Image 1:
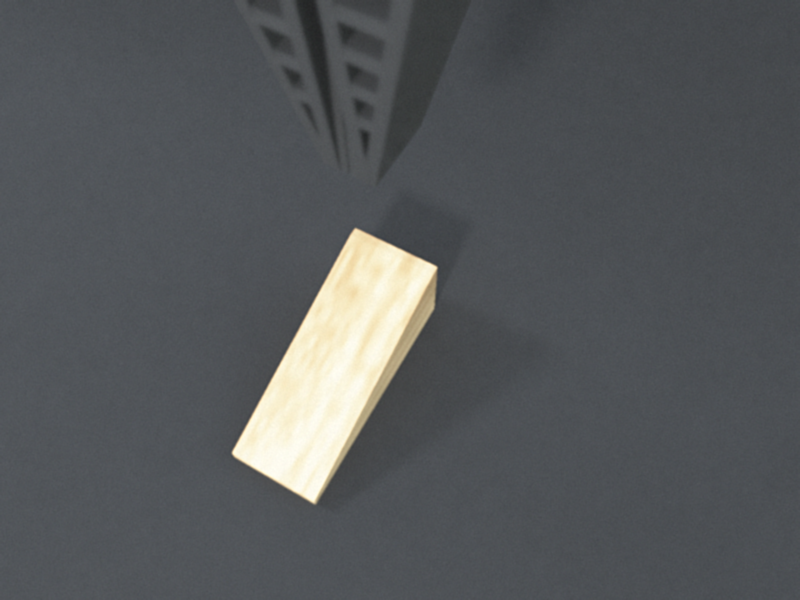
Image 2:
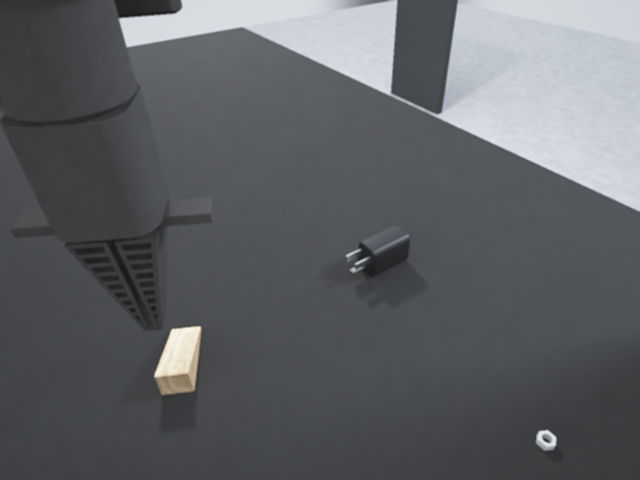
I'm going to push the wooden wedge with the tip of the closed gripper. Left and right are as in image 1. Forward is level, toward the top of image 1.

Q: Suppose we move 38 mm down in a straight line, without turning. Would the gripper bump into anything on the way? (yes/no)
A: no
